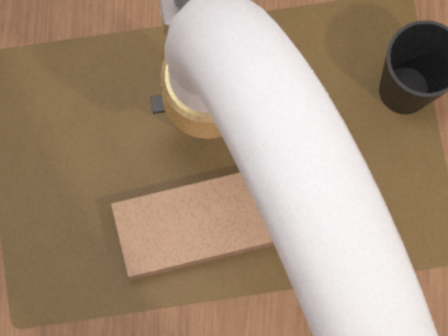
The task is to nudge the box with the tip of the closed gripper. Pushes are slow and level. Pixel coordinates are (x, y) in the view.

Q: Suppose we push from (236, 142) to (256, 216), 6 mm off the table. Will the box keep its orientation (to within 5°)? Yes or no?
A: No
